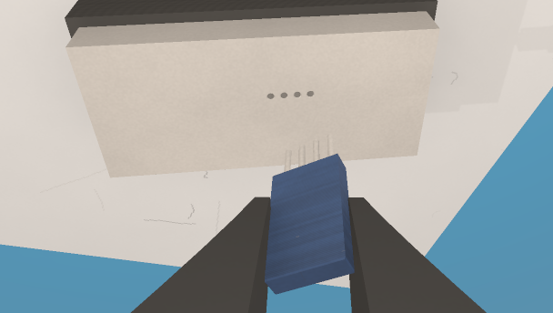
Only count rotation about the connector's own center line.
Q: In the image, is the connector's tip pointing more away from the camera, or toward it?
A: away
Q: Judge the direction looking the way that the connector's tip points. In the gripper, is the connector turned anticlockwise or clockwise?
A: anticlockwise
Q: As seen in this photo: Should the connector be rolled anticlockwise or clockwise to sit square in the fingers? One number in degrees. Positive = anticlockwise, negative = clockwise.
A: -25.2
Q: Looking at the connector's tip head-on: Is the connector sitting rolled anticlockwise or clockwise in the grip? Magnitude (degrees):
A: clockwise, 25.2°
